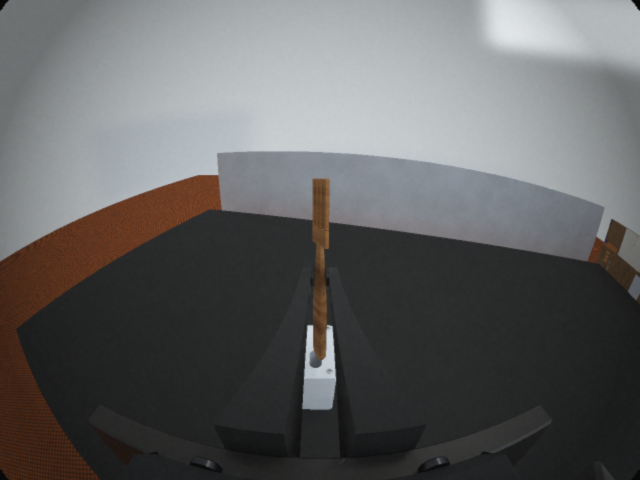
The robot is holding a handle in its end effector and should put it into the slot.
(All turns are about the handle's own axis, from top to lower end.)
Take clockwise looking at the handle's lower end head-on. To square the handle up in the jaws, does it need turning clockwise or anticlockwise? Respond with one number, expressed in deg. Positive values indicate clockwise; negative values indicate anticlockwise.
-24.4
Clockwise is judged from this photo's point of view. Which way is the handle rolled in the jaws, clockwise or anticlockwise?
anticlockwise
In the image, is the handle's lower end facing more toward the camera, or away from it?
away
